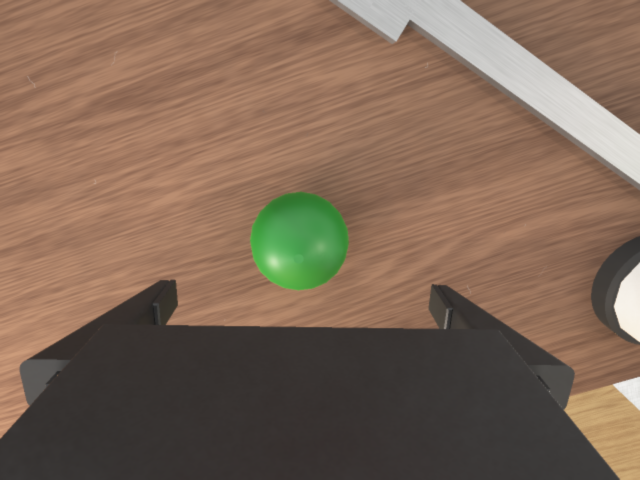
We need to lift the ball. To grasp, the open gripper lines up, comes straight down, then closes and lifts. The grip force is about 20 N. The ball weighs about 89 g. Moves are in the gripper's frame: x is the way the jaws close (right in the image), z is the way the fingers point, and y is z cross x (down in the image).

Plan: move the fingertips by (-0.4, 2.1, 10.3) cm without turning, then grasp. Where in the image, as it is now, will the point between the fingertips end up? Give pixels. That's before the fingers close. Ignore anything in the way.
(298, 251)

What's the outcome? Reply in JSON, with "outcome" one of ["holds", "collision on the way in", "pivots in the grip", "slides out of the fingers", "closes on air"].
{"outcome": "slides out of the fingers"}

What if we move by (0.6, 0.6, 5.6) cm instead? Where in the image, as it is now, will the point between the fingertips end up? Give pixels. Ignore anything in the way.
(317, 255)

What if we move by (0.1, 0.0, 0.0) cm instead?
(307, 294)
